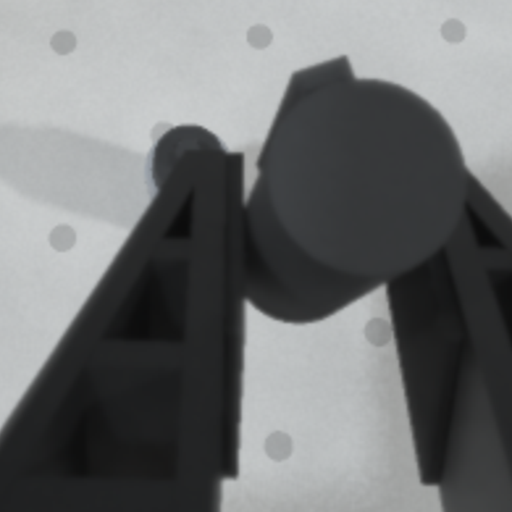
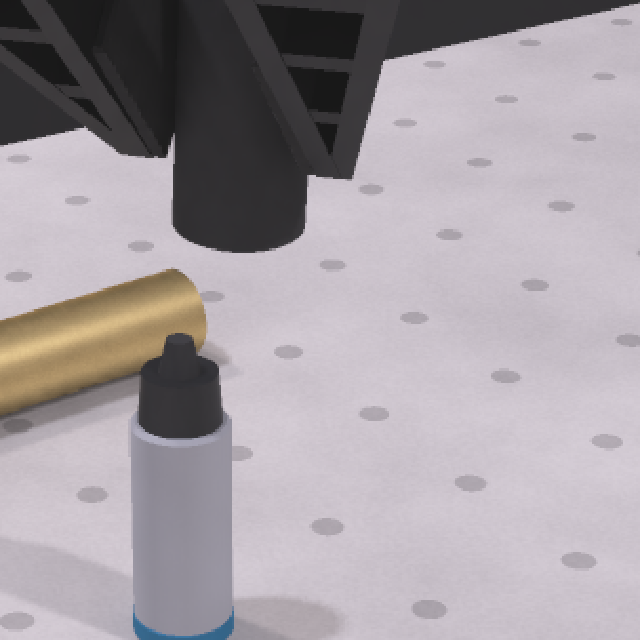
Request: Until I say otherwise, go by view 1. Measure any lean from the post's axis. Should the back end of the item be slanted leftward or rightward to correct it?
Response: It should be slanted leftward.
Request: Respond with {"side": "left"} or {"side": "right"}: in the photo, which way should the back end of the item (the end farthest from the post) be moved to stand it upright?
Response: {"side": "left"}
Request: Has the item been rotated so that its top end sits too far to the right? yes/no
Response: yes
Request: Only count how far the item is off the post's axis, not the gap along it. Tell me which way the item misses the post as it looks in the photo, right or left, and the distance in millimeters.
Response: Right, 14 millimeters
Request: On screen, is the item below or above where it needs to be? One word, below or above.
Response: below
